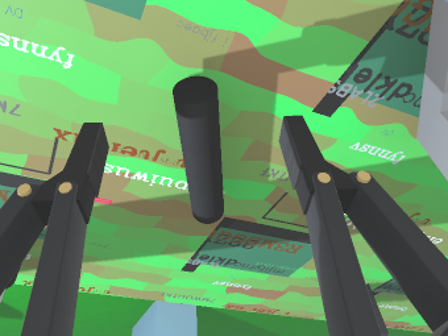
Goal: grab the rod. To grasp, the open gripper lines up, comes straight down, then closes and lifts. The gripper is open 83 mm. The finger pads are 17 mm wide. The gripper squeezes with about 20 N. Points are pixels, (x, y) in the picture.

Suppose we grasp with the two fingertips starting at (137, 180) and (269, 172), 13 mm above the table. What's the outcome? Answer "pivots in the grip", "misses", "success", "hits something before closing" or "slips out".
success
